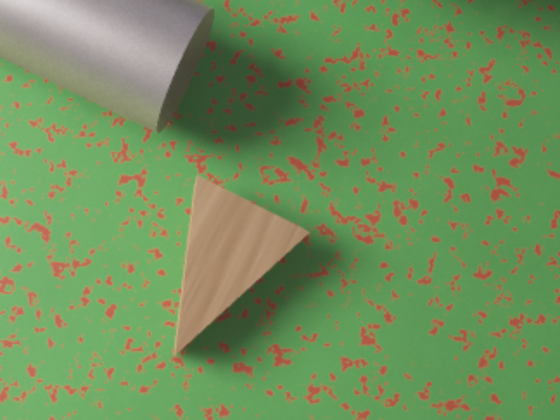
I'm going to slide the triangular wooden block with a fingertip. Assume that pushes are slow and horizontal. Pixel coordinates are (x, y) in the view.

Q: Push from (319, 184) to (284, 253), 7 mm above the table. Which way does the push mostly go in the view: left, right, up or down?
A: down

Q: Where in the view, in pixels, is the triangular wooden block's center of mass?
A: (224, 256)

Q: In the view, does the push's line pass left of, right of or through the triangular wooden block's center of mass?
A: Right of it

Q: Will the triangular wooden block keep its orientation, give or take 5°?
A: No.
